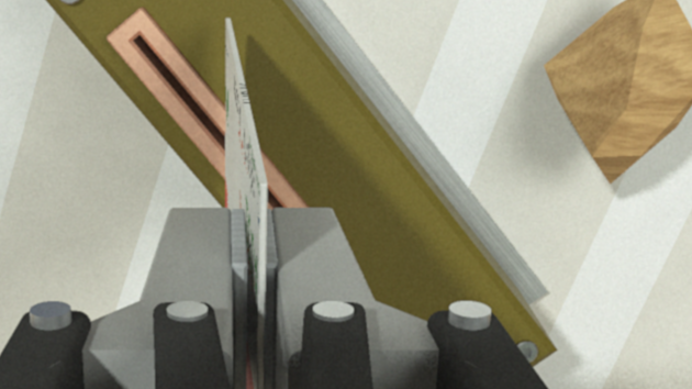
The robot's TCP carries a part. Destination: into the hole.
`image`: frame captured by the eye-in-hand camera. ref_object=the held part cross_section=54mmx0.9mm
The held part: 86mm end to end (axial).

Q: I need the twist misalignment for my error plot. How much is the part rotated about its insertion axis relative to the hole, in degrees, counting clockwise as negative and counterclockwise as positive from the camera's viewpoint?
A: -39°
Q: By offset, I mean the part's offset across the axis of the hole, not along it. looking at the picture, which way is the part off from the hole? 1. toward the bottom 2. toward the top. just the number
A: 1
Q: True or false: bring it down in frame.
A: False
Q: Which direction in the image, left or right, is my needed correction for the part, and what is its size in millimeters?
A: Left, 0.8 mm
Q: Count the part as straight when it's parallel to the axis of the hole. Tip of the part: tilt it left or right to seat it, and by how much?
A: Right by 4°
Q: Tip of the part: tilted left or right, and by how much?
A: Left by 4°
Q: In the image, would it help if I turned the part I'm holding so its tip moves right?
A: Yes
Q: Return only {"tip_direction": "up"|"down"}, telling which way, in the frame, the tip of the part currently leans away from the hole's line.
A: {"tip_direction": "up"}
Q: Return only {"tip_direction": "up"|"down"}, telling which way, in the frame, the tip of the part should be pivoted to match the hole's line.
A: {"tip_direction": "down"}
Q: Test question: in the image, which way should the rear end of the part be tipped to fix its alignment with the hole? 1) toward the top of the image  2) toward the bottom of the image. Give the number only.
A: 1
